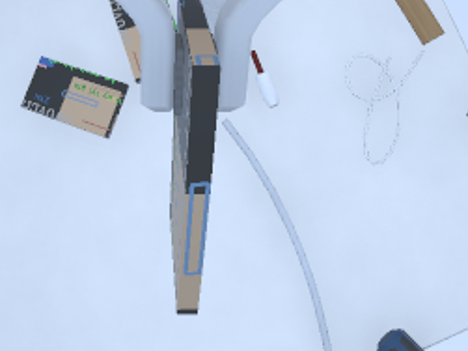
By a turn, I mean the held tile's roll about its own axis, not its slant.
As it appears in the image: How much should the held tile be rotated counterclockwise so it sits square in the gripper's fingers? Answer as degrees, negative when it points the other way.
0

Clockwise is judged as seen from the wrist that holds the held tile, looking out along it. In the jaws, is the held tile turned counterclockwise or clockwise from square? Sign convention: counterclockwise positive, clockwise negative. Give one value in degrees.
0
